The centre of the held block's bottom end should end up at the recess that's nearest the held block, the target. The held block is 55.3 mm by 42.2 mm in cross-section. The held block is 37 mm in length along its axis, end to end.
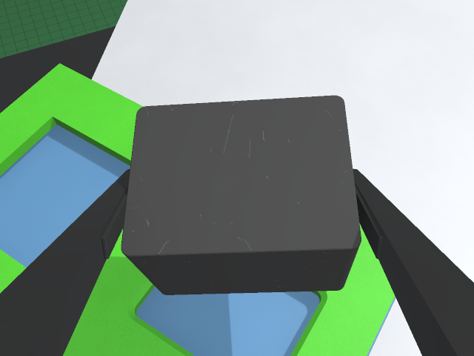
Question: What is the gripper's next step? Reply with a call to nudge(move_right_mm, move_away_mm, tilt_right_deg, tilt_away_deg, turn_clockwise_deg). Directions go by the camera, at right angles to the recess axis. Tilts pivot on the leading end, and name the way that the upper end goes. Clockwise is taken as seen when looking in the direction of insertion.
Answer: nudge(-7.8, -11.7, 5, 6, 32)
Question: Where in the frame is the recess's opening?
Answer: (228, 301)
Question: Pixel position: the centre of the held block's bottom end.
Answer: (250, 226)
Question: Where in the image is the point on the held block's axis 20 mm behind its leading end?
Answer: (244, 199)
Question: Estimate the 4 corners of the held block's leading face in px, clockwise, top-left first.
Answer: (168, 171), (332, 163), (345, 290), (159, 295)
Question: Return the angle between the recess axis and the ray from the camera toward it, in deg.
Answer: 19
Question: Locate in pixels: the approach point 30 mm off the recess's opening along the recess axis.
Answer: (226, 270)
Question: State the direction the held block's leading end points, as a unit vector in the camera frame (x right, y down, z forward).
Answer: [0.09, 0.45, 0.89]
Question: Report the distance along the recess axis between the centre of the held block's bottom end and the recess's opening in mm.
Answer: 37 mm
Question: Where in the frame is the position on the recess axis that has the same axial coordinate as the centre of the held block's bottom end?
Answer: (225, 261)
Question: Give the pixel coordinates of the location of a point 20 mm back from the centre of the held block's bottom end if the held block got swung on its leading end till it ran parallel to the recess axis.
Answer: (251, 193)
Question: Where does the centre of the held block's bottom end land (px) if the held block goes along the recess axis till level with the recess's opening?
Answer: (248, 271)
